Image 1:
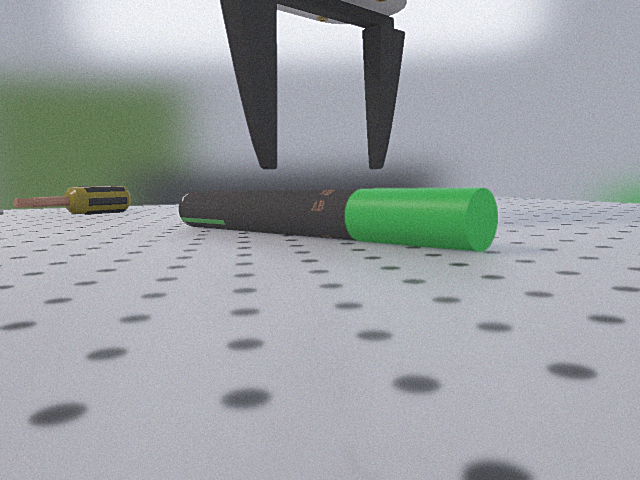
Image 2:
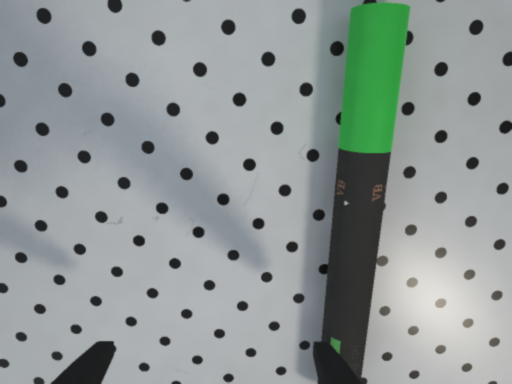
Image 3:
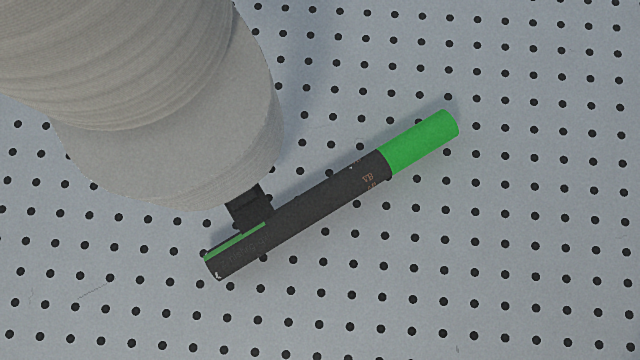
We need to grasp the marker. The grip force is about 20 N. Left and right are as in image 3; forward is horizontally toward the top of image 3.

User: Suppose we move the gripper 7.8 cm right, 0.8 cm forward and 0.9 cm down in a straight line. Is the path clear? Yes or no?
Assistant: Yes
